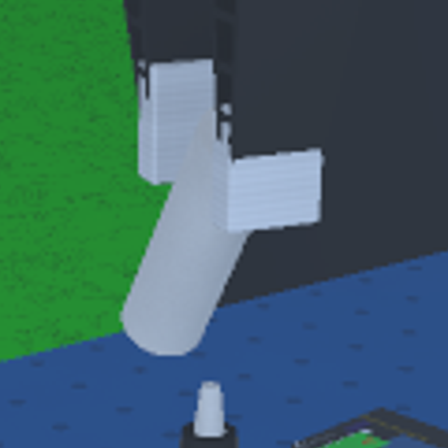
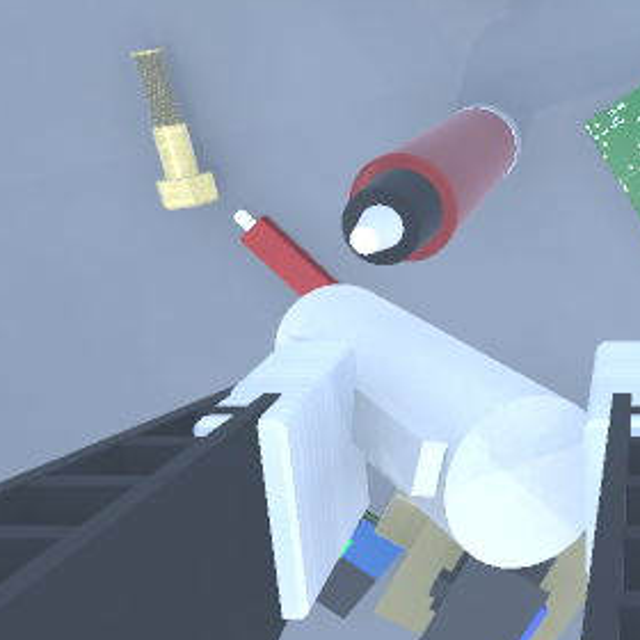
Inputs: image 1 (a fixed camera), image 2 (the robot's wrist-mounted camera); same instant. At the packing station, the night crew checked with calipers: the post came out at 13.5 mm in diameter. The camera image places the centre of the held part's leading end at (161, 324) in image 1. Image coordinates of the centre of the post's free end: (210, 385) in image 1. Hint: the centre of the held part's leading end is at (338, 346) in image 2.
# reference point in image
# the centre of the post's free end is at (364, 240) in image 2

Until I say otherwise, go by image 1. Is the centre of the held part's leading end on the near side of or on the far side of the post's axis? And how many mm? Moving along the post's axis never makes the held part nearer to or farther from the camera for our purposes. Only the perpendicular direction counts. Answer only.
4.3 mm to the near side
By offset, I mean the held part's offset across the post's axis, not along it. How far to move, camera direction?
4.3 mm away from the camera.
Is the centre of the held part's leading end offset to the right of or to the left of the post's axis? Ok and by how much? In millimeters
10.6 mm left
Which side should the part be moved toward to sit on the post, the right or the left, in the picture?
right
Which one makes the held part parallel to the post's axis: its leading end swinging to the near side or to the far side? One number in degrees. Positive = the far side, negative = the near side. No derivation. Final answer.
-29.6
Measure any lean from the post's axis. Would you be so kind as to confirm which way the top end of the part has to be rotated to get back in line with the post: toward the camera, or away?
Away
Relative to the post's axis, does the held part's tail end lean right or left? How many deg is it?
14.7° right
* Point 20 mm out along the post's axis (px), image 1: (213, 297)
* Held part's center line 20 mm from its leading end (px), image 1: (187, 263)
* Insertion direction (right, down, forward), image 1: [0.00, 0.92, 0.39]
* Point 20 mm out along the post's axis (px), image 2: (326, 271)
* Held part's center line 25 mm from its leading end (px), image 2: (405, 394)
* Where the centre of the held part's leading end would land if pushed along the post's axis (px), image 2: (366, 316)
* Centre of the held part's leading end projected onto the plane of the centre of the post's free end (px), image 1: (160, 392)
